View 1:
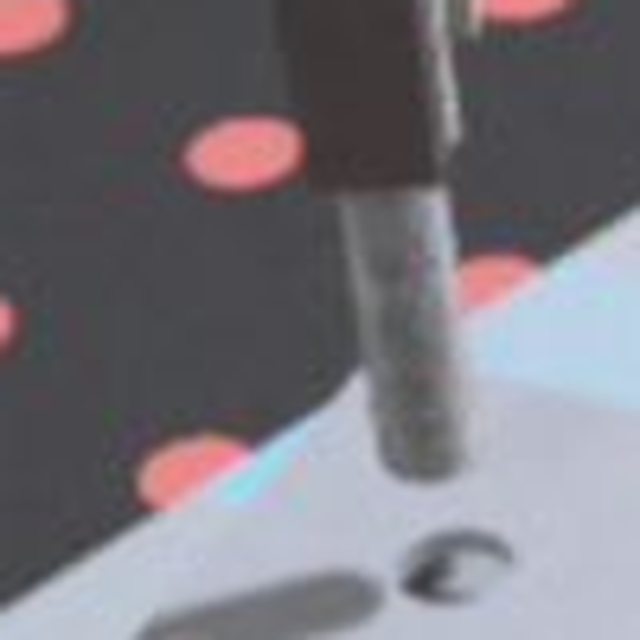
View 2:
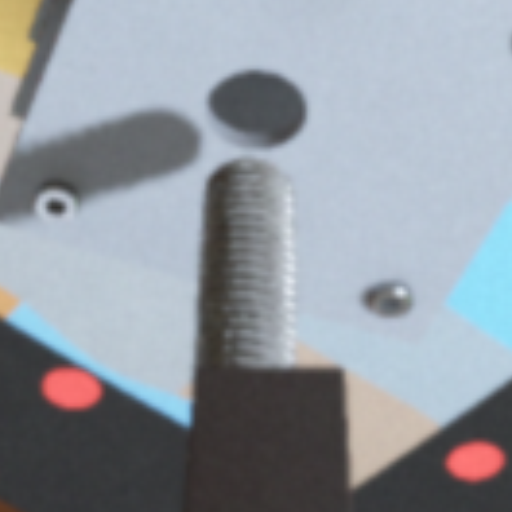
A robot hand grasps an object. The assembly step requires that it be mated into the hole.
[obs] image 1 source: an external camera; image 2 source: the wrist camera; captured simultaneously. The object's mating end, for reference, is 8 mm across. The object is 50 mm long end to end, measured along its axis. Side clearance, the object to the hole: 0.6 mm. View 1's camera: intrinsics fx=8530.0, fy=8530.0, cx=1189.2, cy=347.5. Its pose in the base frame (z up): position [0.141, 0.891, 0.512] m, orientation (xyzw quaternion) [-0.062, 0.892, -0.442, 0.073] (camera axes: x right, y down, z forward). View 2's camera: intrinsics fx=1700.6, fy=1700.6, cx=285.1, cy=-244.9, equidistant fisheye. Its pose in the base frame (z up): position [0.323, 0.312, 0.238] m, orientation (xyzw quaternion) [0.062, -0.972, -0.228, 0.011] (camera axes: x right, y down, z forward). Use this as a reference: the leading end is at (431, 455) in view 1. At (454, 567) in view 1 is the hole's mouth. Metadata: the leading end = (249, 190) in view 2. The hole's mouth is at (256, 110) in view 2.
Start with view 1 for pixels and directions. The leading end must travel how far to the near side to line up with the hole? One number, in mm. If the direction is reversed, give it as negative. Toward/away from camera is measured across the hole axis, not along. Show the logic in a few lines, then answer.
View 1: leading end at (431, 455), hole at (454, 567)
View 2: leading end at (249, 190), hole at (256, 110)
Let g be the gap along the axis, d the offset away from view 1's camera, and s the offset to the right in view 1
s ≈ -0.4 mm
In view 1 it looks 8.5 mm out along the axis: 0.79 g + 0.61 d = 8.5
In view 2 it looks 6.8 mm out along the axis: 0.62 g - 0.76 d - 0.2 s = 6.8
Solving: g = 10.8 mm, d = 0.0 mm
So: 0.0
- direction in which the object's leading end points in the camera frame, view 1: [0.07, 0.80, 0.59]
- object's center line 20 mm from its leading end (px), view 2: (245, 358)
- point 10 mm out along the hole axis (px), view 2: (253, 182)
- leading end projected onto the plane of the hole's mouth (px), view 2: (252, 112)
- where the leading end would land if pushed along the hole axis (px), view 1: (449, 568)
